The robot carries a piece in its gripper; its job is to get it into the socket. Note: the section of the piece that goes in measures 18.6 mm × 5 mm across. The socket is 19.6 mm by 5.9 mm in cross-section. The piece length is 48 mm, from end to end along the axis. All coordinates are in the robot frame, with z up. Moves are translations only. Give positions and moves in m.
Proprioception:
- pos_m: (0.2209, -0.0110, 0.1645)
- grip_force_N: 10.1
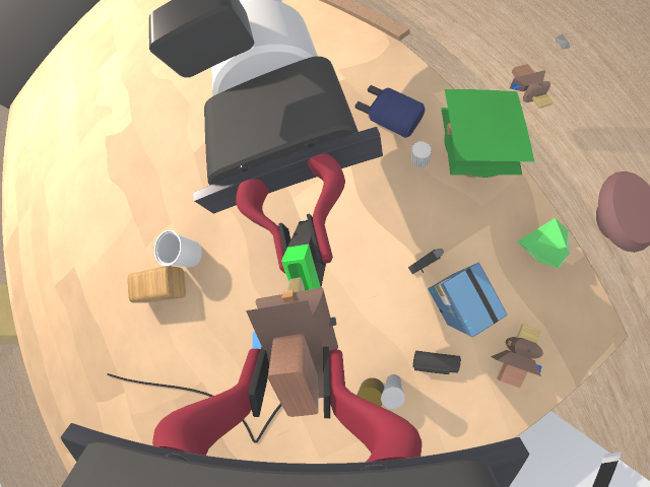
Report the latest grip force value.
10.1 N
